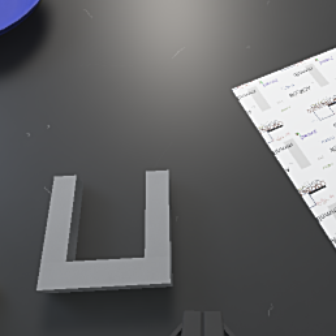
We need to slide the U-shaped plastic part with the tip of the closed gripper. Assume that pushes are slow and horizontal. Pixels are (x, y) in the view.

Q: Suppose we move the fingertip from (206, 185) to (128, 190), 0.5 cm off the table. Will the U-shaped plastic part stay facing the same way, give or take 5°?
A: No
